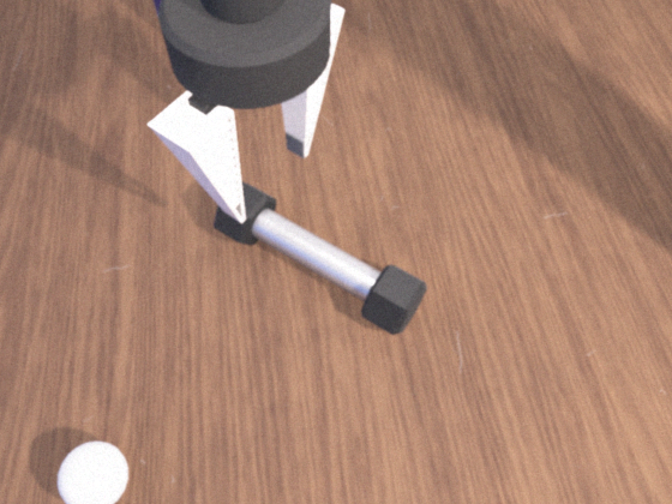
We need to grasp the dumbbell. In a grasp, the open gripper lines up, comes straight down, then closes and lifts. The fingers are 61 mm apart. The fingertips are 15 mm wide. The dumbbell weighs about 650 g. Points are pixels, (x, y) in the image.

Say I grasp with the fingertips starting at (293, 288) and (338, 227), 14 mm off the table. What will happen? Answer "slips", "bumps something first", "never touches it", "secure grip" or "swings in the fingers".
secure grip
